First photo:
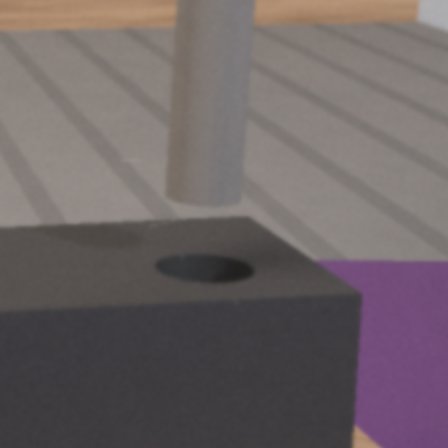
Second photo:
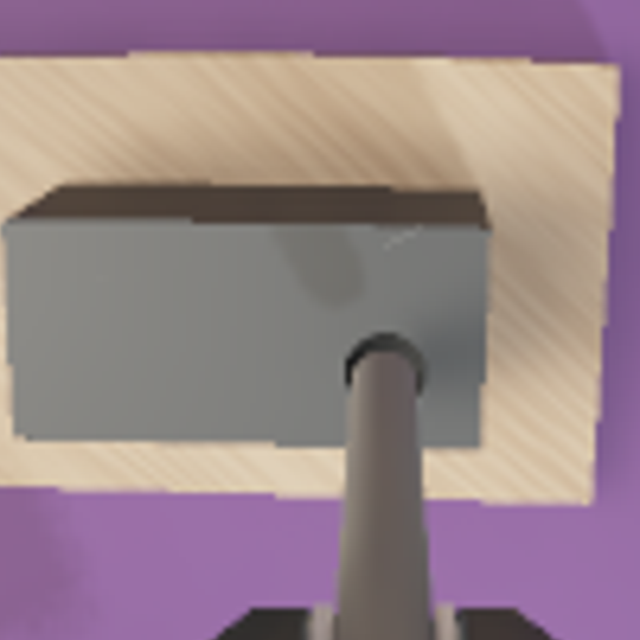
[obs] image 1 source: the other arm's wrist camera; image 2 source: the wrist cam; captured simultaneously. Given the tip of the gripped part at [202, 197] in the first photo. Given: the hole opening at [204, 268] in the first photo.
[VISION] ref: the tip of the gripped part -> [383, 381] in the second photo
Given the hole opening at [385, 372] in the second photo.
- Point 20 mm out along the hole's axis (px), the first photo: [210, 105]
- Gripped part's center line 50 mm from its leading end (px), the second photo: [383, 519]
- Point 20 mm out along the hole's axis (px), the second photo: [381, 416]
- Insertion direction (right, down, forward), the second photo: [0.03, -0.37, 0.93]
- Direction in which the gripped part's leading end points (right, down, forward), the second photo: [0.00, -0.37, 0.93]
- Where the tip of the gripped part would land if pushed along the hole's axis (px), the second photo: [385, 364]
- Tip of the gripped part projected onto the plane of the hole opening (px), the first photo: [200, 265]
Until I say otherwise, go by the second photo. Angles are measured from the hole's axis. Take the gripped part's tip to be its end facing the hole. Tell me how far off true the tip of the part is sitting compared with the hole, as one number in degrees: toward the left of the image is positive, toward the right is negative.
2°
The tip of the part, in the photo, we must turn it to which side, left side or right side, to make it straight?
right
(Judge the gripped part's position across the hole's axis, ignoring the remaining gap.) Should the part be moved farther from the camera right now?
Yes
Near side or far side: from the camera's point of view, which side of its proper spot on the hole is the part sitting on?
Near side
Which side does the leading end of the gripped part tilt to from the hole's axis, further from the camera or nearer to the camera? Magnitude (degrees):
0°
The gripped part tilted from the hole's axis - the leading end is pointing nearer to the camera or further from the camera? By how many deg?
0°
